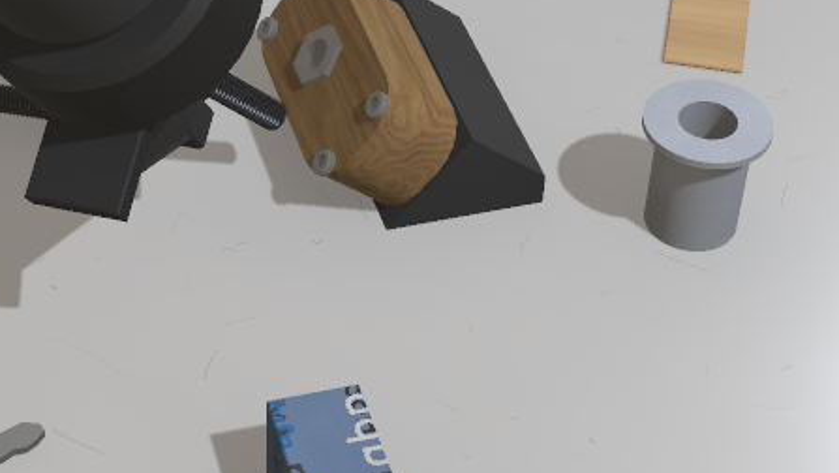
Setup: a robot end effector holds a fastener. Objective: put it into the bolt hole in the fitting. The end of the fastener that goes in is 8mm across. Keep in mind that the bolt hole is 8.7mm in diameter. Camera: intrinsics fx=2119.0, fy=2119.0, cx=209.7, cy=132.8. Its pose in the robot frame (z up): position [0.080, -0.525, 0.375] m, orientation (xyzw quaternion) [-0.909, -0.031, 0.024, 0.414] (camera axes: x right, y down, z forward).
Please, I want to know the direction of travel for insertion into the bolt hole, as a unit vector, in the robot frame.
[0.73, 0.24, -0.64]
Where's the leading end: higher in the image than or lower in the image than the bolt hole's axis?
Lower
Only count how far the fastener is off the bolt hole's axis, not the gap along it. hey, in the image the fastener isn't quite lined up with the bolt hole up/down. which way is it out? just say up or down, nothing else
down
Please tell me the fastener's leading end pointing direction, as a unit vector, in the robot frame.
[0.63, 0.31, -0.71]
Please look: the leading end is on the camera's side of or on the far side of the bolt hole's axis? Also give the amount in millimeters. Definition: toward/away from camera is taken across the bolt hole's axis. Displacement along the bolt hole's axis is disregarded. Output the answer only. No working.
6.3 mm to the camera's side
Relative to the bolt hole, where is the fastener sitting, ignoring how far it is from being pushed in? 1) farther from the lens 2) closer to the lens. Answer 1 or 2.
2
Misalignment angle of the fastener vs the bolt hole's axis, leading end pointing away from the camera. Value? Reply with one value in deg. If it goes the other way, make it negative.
7.7
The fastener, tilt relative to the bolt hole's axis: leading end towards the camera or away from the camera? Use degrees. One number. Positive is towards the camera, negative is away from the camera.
-7.7
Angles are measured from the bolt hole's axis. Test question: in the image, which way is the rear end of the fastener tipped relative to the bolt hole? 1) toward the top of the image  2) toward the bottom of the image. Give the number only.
1
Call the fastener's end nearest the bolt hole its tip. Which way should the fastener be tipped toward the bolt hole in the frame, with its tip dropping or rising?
rising
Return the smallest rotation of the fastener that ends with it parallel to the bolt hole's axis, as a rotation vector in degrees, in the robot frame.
[-2, -7, -4]
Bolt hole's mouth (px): (315, 54)
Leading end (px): (275, 117)
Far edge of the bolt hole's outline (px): (306, 50)
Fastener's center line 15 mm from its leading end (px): (237, 95)
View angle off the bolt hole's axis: 55.4°
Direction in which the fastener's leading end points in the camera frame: [0.67, 0.36, 0.65]
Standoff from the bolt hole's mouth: 6.5 mm
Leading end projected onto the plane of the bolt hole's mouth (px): (294, 126)
